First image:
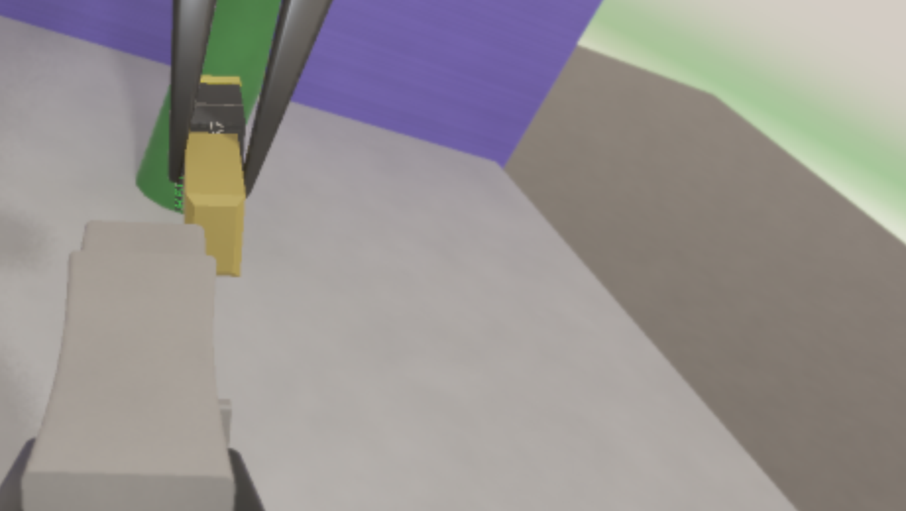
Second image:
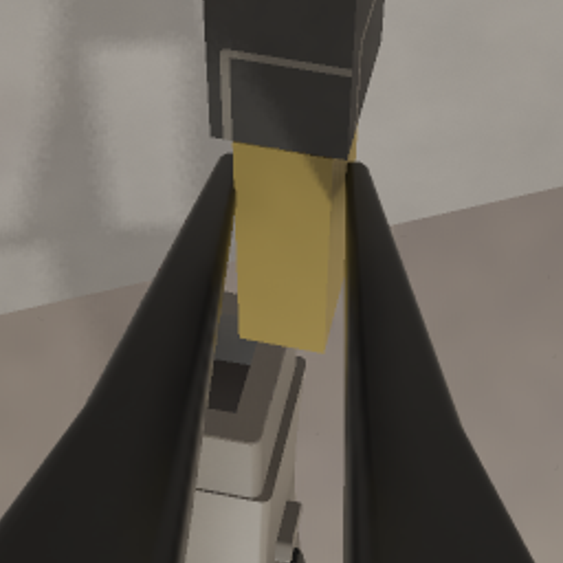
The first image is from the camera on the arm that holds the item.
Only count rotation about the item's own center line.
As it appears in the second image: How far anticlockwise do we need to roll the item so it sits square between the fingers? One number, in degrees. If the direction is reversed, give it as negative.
1.9
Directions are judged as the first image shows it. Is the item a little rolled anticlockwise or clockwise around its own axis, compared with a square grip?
anticlockwise
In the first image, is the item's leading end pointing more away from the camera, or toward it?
away
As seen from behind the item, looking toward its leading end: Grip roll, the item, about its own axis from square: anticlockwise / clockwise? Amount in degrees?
1.9 degrees anticlockwise
